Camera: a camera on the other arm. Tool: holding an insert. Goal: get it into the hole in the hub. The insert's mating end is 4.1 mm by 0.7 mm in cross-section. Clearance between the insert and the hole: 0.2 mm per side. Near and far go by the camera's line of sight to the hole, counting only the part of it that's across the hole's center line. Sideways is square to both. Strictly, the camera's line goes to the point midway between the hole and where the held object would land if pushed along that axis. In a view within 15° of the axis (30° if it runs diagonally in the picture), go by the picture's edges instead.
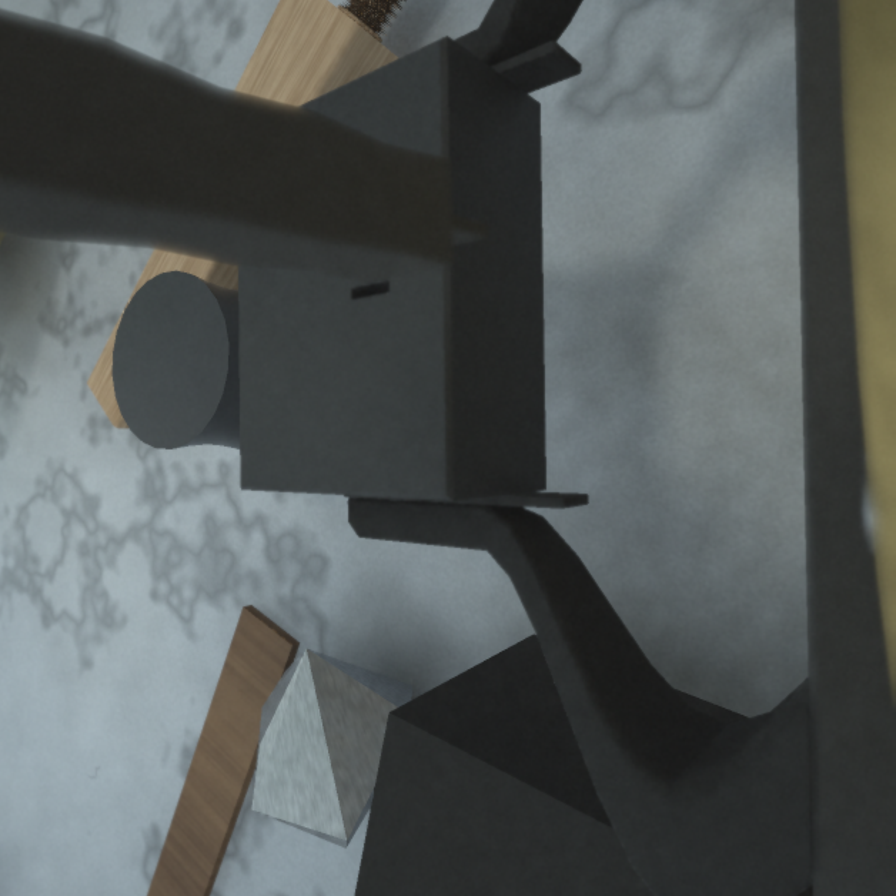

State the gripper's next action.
Tilt the insert's rear end 4 deg toward the top of the picture, pivoting on its tip. Shift the insert 5 mm toward the bottom of the picture and 17 mm away from the viewer. Then push it straight in.

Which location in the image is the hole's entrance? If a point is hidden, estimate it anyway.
(369, 290)

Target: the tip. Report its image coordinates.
(460, 237)

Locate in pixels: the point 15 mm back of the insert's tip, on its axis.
(252, 189)

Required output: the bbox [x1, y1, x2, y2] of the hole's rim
[351, 280, 388, 299]

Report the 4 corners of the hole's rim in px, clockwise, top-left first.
(351, 288), (388, 280), (388, 292), (351, 299)

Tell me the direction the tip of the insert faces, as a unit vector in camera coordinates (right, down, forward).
[0.70, -0.06, 0.72]

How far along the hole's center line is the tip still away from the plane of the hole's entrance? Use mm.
12 mm

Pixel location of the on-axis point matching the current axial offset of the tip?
(266, 265)

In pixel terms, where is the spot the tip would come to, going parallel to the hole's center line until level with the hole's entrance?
(554, 272)

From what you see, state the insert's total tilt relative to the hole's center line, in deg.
5
